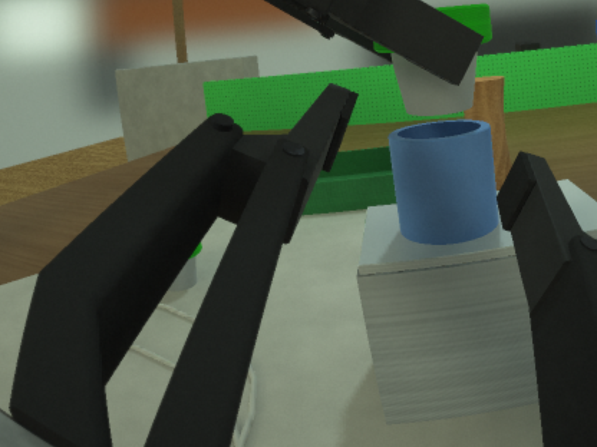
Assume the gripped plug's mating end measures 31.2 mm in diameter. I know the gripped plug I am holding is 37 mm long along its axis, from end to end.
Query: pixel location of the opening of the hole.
(439, 129)
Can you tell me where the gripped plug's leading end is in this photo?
(439, 108)
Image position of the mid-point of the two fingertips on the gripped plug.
(451, 62)
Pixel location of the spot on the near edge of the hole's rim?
(439, 137)
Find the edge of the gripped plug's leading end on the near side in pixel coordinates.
(440, 115)
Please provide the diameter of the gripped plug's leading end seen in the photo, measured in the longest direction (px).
66
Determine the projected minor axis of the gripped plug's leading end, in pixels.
12
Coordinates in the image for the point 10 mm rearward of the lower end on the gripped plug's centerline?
(436, 82)
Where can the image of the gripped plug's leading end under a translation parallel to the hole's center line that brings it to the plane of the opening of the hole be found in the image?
(441, 129)
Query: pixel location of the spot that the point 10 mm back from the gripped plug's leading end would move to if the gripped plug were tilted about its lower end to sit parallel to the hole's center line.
(436, 82)
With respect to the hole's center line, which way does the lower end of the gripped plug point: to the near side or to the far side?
Far side
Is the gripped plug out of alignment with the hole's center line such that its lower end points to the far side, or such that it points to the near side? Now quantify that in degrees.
3° to the far side
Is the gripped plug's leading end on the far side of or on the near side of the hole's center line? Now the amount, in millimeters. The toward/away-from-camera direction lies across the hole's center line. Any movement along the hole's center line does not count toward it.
Hard to tell from this view: somewhere between 9 mm to the near side and 3 mm to the far side. I'd look again from closer, or from another side.
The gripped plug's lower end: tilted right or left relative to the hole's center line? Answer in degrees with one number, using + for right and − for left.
-1
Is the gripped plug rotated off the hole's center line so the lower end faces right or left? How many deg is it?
1° left
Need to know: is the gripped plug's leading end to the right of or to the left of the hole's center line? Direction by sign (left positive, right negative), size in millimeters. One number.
-1
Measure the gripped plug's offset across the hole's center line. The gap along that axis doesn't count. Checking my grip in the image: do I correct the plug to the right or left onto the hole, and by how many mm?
Left, 1 mm
